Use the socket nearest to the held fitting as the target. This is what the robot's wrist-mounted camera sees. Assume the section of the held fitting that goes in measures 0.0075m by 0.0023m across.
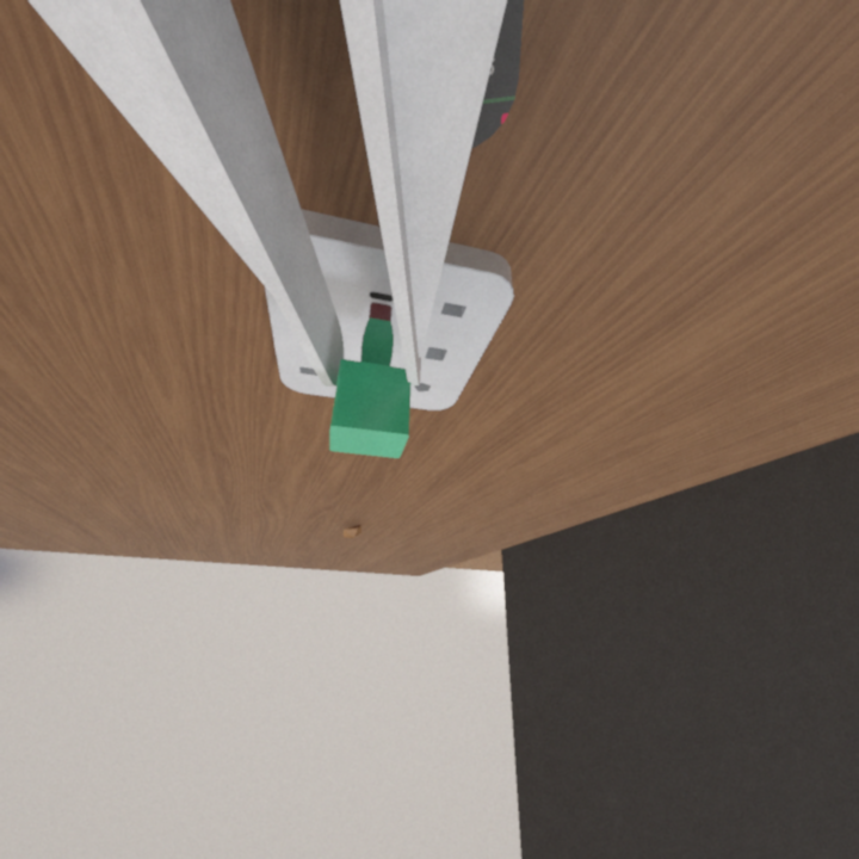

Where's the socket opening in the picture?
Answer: [381, 296]
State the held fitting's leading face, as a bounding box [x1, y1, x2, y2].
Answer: [370, 301, 392, 309]
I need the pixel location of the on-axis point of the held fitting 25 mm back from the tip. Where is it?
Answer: [375, 365]
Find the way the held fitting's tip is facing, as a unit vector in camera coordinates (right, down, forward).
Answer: [0.01, -0.89, 0.46]
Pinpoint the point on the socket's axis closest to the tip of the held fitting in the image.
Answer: [381, 300]
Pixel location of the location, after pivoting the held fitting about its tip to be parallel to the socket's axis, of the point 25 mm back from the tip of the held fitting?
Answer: [375, 365]
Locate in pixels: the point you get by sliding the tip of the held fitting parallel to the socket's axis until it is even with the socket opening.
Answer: [381, 301]
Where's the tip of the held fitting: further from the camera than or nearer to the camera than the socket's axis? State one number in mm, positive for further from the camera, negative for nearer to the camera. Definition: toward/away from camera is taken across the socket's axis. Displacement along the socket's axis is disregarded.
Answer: 2.3
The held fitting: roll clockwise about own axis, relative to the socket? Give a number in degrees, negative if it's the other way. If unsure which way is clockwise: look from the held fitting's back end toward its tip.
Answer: 0
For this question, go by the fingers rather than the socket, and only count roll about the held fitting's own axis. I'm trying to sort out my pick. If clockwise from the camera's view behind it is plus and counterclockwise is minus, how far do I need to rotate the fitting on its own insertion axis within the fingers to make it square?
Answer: -16°
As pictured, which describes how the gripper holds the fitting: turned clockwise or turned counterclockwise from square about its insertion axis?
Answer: It's held turned clockwise from square.
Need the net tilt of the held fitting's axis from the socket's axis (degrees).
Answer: 0
